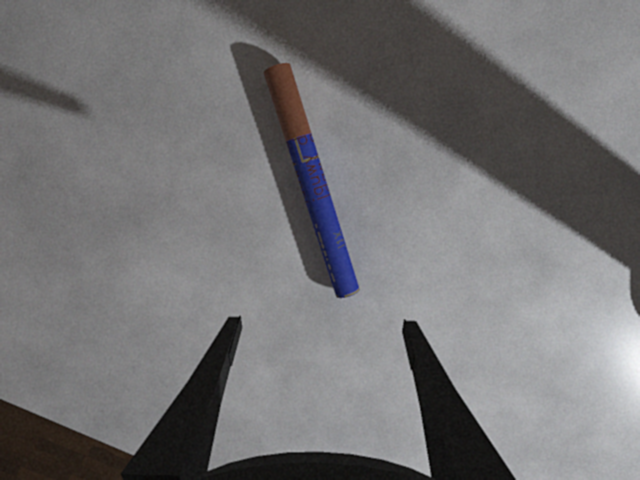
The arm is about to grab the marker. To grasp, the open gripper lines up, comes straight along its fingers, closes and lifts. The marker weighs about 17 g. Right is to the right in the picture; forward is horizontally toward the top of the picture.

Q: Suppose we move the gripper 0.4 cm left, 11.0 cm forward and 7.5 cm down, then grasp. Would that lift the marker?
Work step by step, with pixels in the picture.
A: Open fingertips: (257, 66) and (375, 68)
Their height above the table: 2.6 cm
Way in: clear.
Between the pads: nothing. They close 0.9 cm short of it.
Answer: No.

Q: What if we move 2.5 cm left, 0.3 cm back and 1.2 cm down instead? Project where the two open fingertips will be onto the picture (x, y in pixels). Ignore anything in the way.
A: (189, 316) and (336, 319)

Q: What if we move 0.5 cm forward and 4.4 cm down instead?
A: (260, 274) and (385, 277)

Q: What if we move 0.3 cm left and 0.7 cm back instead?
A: (234, 338) and (393, 342)

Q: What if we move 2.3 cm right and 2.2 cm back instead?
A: (302, 373) and (458, 377)
